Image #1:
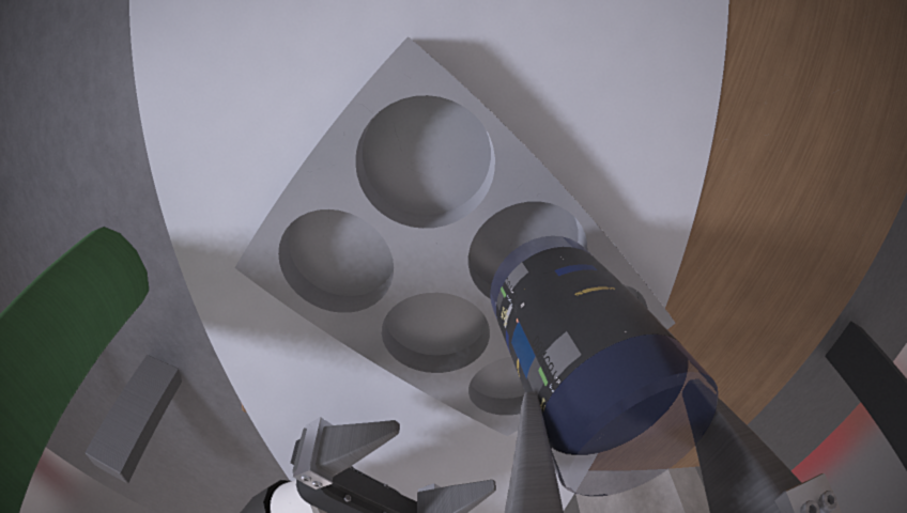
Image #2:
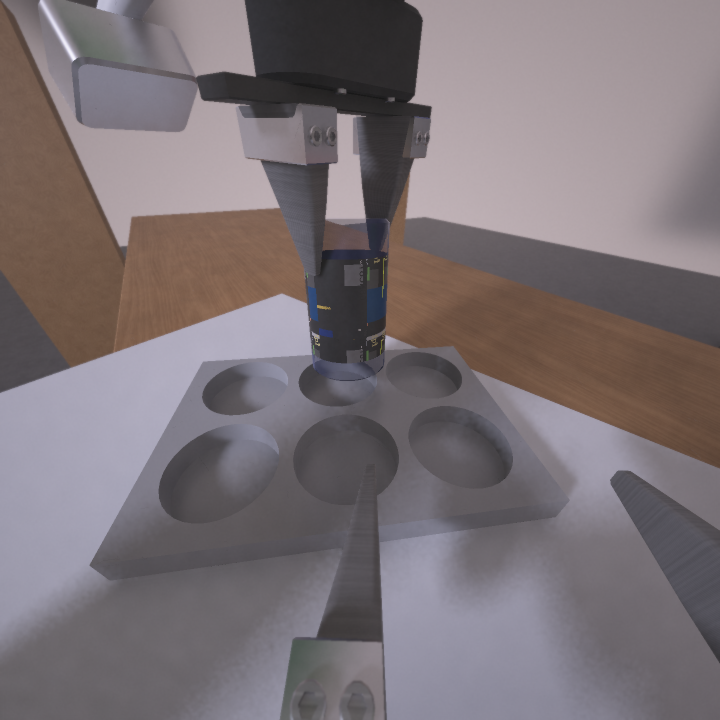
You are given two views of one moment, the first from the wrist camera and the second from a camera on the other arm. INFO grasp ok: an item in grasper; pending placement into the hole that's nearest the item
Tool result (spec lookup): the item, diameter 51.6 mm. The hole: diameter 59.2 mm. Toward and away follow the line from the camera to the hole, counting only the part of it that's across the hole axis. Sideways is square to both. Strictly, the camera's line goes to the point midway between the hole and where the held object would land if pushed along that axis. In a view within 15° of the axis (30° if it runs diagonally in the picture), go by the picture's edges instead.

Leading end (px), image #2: [348, 364]
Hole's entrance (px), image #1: [529, 258]
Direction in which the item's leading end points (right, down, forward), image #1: [-0.12, -0.41, 0.91]
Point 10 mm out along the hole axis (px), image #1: [533, 269]
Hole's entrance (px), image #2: [338, 378]
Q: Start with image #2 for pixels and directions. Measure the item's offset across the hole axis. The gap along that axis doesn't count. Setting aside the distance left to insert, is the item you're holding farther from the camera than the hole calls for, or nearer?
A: Nearer
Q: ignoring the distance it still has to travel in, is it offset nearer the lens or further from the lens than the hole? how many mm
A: nearer the lens, 0.9 mm
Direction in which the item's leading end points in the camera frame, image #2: [0.00, 0.89, 0.46]
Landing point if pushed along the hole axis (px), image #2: [348, 379]
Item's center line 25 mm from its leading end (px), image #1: [563, 315]
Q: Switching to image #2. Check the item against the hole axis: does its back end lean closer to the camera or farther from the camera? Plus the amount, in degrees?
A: 8° farther
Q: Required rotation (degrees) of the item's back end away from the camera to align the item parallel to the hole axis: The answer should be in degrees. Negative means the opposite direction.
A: -8
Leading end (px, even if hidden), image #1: [543, 286]
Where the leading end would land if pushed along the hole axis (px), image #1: [537, 270]
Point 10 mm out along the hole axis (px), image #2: [337, 368]
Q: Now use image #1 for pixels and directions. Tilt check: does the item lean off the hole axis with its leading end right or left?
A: Left
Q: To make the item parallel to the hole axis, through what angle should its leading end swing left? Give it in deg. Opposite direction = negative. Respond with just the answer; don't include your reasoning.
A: -7
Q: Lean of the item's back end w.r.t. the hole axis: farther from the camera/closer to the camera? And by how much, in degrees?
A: 3° closer
